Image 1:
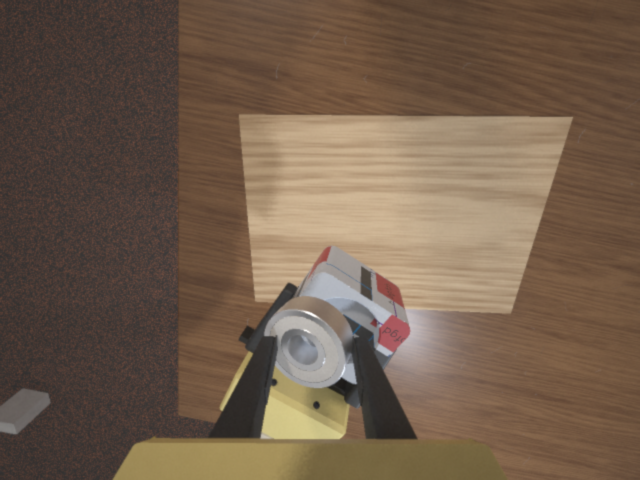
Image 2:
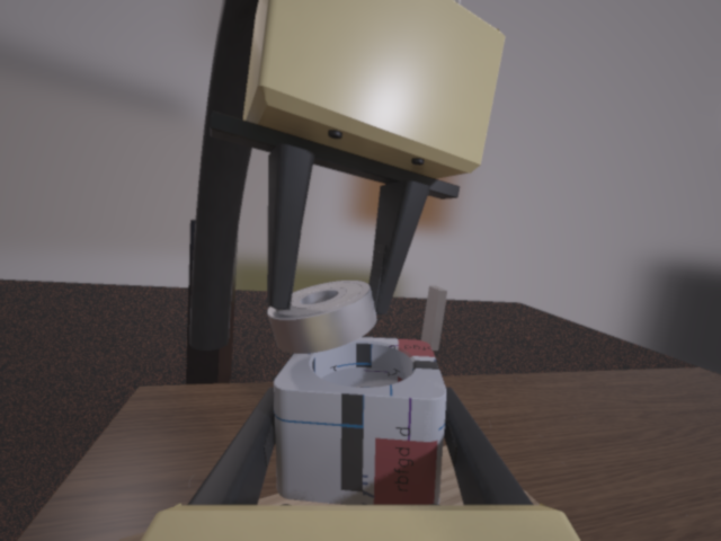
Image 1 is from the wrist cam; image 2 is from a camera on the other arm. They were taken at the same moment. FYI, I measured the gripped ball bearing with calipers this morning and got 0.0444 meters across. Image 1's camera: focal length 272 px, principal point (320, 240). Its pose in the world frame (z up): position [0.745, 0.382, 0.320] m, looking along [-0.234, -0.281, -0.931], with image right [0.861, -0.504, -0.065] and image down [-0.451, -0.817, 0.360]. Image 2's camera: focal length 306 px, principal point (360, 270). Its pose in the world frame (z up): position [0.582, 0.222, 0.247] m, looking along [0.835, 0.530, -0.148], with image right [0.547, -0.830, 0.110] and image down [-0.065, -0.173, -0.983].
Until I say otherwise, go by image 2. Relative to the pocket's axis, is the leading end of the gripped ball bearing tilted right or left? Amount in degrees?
right, 13 degrees
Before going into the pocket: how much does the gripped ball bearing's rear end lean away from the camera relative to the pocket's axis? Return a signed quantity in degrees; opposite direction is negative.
-4
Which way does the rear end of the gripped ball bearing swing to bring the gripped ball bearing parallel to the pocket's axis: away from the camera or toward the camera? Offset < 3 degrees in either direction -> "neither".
away
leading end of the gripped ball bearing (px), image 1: (313, 333)
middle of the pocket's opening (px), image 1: (340, 332)
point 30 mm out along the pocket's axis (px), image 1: (336, 370)
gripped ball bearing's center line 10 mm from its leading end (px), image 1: (306, 344)
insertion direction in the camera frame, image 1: [0.15, -0.31, 0.94]
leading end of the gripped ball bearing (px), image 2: (326, 327)
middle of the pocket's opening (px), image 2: (362, 360)
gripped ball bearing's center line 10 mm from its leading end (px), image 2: (321, 306)
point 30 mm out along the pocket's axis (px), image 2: (364, 293)
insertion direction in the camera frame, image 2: [-0.02, 0.99, 0.14]
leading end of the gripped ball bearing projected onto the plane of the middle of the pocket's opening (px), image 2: (326, 358)
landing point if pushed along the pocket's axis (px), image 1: (317, 318)
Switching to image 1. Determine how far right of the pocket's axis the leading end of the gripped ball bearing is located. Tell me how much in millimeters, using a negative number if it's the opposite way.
-14.8
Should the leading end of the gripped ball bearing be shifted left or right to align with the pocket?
right
